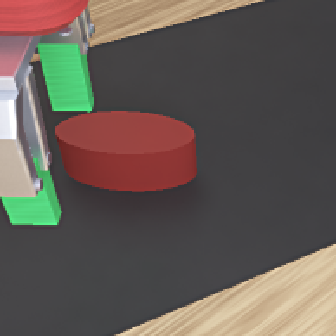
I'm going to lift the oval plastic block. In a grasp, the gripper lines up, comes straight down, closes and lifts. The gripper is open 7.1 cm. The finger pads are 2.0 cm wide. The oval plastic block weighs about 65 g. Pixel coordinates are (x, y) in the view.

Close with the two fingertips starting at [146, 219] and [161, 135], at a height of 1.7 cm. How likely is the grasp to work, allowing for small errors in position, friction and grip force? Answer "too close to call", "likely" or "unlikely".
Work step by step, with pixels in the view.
Way in: a finger hits the oval plastic block at [175, 119].
Answer: unlikely
